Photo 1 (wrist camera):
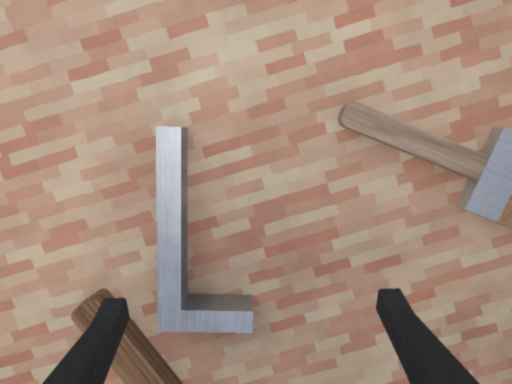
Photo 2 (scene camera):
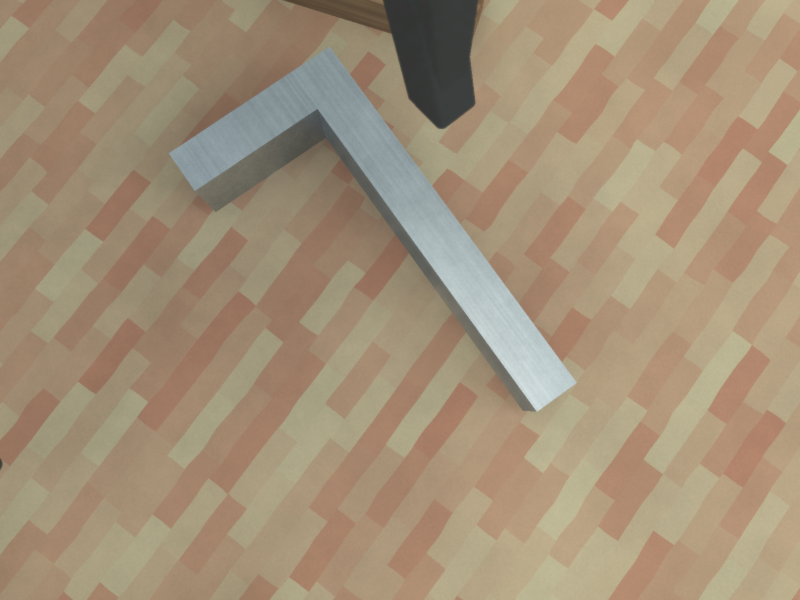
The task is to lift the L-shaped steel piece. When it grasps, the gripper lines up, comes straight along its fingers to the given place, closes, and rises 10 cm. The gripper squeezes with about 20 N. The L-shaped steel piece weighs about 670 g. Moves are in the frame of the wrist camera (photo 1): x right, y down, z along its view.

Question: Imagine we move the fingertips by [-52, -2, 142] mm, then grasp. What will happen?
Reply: It's held firmly, and lifts cleanly.
